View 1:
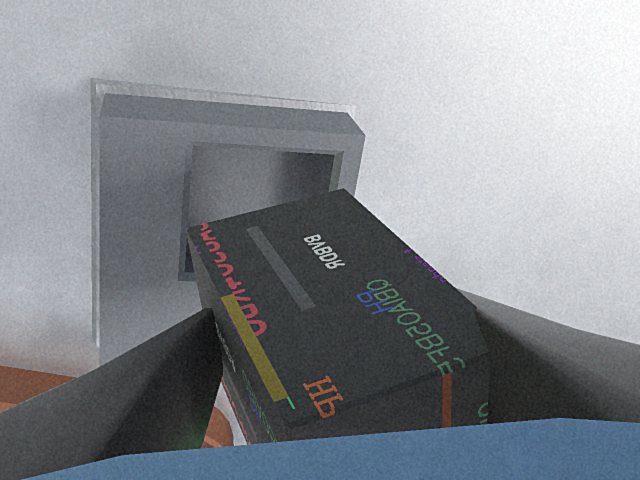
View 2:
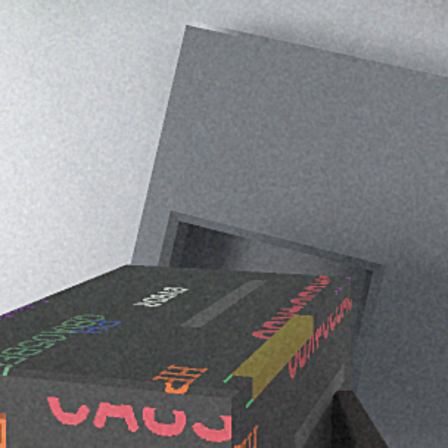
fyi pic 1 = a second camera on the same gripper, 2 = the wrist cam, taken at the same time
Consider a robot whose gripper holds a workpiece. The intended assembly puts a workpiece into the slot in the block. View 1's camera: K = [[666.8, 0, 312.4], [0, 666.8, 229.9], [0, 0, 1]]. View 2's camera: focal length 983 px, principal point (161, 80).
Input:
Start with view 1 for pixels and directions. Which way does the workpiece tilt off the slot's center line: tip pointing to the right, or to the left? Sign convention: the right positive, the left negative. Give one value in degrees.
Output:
-10
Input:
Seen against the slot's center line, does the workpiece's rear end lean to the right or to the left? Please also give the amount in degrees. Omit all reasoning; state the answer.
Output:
10° right
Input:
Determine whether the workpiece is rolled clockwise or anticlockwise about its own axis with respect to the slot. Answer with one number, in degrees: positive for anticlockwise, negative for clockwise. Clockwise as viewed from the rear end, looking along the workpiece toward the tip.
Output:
+13
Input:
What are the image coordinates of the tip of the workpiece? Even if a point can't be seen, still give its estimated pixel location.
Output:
(276, 276)
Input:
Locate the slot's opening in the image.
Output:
(258, 217)
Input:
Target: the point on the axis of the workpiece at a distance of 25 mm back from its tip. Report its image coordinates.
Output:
(312, 329)
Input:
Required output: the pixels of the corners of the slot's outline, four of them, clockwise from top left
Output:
(193, 148), (336, 157), (316, 277), (184, 275)
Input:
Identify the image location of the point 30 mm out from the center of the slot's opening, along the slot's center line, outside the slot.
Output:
(274, 268)
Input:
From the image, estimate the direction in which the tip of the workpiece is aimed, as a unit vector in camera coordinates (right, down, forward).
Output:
[-0.37, -0.42, 0.83]
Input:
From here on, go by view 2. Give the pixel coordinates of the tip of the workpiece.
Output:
(235, 386)
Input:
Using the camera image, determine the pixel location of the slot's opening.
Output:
(251, 344)
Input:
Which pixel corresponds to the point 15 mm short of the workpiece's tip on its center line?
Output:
(210, 412)
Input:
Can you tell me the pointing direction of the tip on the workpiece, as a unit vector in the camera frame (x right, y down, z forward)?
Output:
[0.34, 0.02, 0.94]
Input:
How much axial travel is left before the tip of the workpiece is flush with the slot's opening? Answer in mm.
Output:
33 mm
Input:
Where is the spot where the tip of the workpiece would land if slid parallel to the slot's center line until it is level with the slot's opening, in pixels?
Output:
(251, 342)
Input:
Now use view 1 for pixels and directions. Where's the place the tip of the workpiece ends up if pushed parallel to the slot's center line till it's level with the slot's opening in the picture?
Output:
(259, 218)
